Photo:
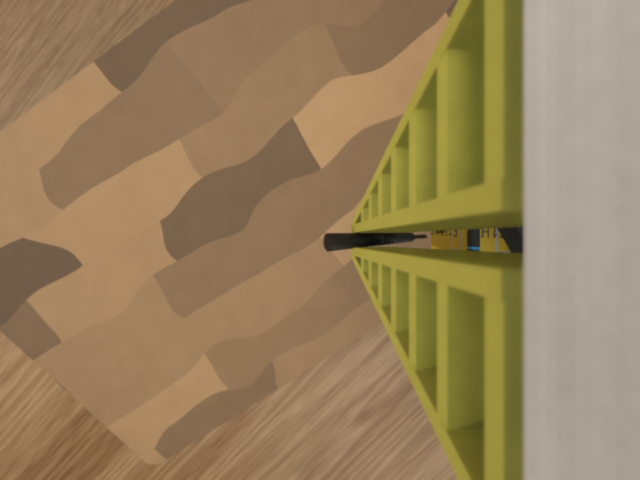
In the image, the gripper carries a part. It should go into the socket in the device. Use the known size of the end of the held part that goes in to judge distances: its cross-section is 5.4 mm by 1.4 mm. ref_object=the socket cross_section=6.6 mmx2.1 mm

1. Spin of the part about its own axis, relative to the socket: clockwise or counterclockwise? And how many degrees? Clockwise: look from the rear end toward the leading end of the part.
Can't tell exactly from this view: somewhere between 8.0 degrees clockwise and 26.0 degrees counterclockwise. I'd look again from closer, or from another side.

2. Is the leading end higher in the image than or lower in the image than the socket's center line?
Lower

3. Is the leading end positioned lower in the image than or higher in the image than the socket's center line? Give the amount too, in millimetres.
Lower, 2.3 mm

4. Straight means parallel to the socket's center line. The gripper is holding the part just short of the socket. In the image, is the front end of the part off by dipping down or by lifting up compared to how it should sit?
up

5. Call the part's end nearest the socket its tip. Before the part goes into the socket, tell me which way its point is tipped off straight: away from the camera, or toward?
Away

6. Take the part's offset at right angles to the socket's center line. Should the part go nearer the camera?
Yes
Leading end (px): (423, 236)
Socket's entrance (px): (439, 230)
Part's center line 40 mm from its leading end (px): (337, 241)
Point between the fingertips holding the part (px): (372, 240)
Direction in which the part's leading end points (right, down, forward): [0.92, -0.06, 0.38]
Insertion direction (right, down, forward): [0.98, 0.00, 0.22]
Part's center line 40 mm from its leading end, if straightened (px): (330, 236)
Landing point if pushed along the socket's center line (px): (436, 236)
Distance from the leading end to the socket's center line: 3.5 mm
